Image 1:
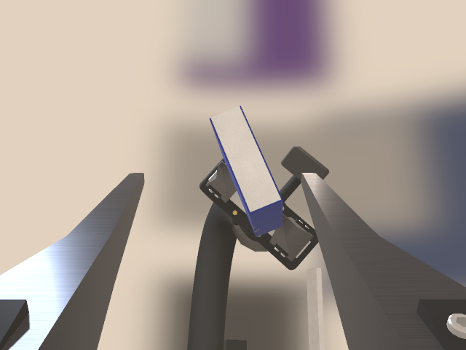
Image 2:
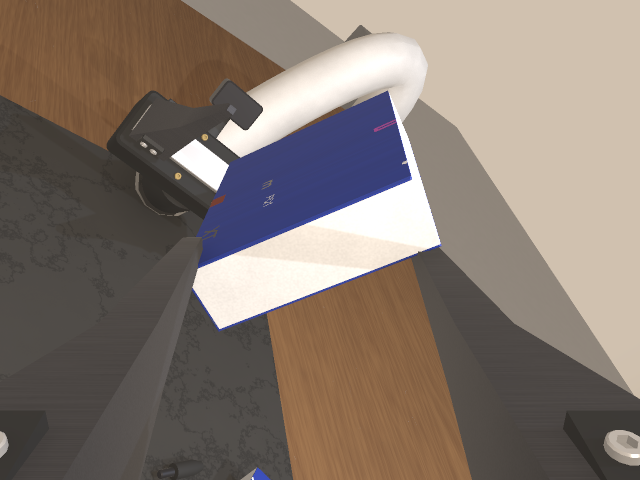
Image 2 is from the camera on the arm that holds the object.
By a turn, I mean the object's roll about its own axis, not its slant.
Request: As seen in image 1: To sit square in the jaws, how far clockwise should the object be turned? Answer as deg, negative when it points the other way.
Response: -26
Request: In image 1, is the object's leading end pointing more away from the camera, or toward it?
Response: toward
